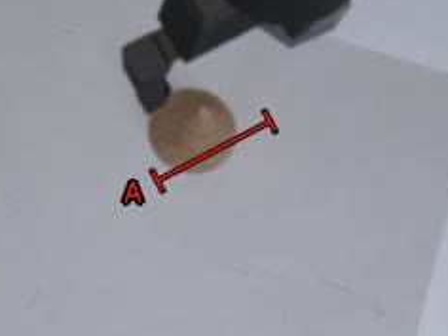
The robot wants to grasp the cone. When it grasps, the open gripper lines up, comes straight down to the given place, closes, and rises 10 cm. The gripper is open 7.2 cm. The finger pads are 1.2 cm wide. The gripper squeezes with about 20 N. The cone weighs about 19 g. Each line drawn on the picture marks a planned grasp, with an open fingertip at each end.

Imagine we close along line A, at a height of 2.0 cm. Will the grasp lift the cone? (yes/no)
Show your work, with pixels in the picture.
Open fingertips: (157, 180) and (270, 121)
Way in: clear.
The fingers overlap it by 0.5 cm from their tips.
They meet a corner or a slope.
That's too steep for friction to hold.
Answer: no
